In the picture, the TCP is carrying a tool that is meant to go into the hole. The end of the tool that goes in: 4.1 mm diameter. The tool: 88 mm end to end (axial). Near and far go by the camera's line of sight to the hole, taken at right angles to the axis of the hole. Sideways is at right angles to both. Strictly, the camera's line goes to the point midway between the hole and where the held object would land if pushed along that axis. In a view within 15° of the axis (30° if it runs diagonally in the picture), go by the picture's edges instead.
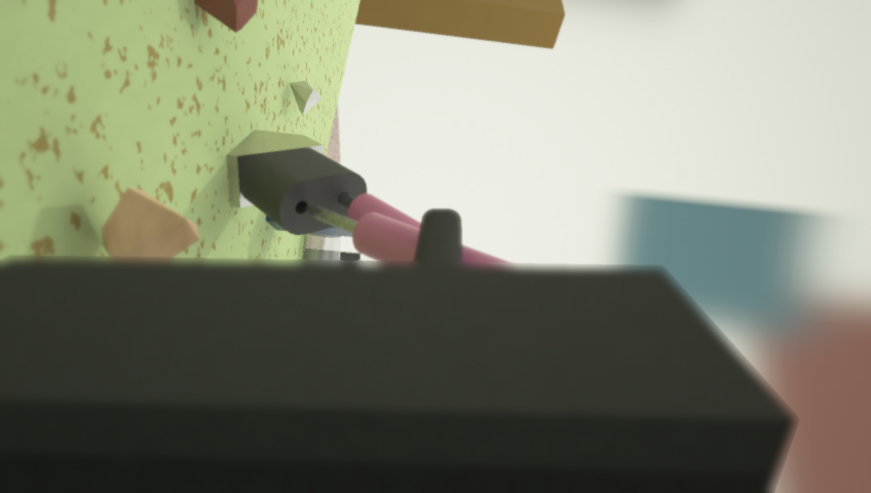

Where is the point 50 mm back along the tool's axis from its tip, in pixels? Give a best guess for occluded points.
(409, 250)
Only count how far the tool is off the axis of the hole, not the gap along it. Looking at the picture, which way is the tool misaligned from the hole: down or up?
Up
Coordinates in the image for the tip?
(306, 207)
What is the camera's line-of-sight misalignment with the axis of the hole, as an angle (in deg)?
38°
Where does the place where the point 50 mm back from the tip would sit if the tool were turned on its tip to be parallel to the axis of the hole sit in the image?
(405, 276)
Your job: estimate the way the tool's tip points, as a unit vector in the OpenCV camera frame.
[-0.71, -0.27, 0.65]
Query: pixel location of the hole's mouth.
(301, 207)
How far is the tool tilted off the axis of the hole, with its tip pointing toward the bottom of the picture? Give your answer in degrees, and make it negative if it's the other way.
+7
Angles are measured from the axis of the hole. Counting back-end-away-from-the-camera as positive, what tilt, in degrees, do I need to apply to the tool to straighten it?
5 degrees
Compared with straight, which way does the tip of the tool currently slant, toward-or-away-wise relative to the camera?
Away from the camera
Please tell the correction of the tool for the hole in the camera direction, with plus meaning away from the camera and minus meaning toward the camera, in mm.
-1 mm
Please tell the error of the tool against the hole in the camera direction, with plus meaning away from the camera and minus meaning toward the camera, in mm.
+1 mm
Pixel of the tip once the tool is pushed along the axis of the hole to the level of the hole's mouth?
(305, 206)
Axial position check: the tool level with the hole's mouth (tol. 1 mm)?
Yes
